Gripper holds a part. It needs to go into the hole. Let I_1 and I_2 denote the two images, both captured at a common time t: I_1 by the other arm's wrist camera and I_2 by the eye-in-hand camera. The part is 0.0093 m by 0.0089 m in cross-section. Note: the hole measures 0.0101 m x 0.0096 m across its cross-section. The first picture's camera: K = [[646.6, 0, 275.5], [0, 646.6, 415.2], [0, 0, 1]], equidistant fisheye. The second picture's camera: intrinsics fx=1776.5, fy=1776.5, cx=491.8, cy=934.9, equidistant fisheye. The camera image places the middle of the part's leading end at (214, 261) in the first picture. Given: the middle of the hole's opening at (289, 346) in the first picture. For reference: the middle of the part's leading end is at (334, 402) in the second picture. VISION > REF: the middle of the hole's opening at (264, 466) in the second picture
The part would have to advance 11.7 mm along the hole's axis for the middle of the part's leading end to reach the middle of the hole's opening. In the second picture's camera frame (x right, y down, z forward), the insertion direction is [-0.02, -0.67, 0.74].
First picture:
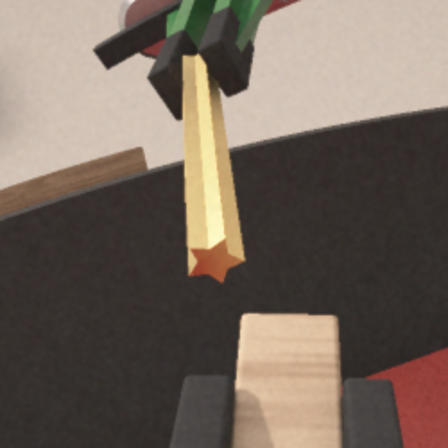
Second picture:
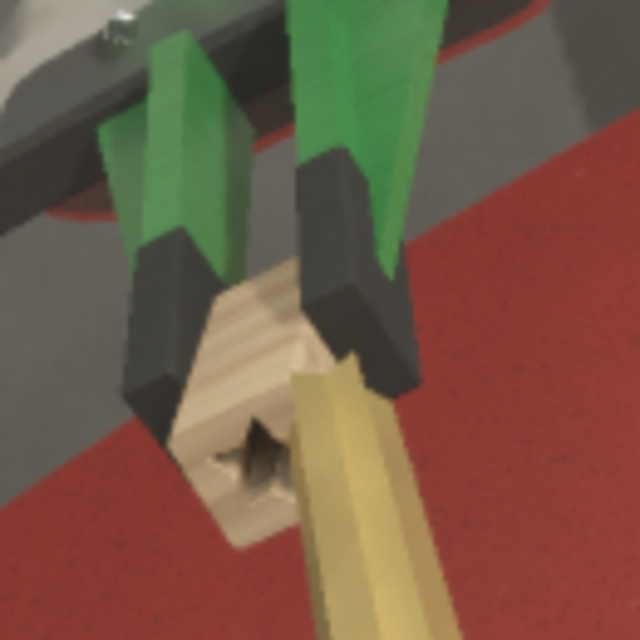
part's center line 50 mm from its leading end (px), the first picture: (201, 122)
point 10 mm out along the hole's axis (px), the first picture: (290, 302)
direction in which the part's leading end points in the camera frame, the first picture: [0.13, 0.79, -0.60]
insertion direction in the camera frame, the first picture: [-0.03, 0.80, -0.60]
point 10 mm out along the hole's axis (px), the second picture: (254, 515)
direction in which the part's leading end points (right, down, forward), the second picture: [-0.15, -0.61, 0.78]
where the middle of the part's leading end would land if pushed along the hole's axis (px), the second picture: (342, 350)
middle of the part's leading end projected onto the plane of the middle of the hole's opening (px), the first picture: (206, 311)
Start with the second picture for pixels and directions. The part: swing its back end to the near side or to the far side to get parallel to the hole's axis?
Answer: far side
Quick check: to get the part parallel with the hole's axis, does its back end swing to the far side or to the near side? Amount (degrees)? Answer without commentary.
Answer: far side, 5.5°
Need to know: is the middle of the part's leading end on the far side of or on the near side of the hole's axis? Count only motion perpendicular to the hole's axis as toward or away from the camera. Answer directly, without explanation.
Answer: near side
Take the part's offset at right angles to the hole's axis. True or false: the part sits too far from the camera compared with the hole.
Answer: False
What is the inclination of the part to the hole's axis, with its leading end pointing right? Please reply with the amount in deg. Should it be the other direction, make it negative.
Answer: -6.9
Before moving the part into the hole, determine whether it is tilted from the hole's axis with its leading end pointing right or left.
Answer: left
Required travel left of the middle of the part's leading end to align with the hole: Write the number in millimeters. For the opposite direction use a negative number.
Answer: 5.2
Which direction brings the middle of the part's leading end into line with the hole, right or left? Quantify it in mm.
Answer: left, 5.2 mm
